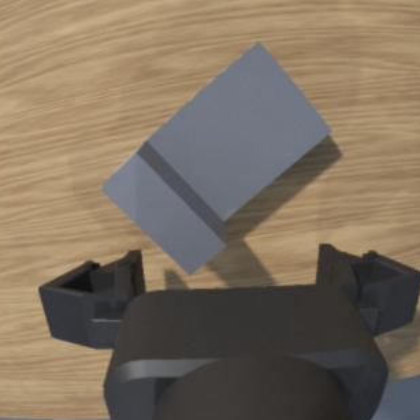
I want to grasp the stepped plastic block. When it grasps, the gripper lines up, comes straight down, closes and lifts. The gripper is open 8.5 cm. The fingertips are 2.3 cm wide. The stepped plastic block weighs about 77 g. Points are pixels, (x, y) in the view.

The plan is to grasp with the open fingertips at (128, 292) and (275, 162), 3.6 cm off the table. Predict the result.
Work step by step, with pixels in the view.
Way in: clear.
The fingers overlap it by 0.5 cm from their tips.
Width at the pads: 1.9 cm
Once gripped, the pads press on it head-on.
Weight: about 77 g
Center of mass: (205, 165), 2.7 cm horizontally from the middle of where it's gripped
The pads can hold that.
Answer: It's held firmly, and lifts cleanly.
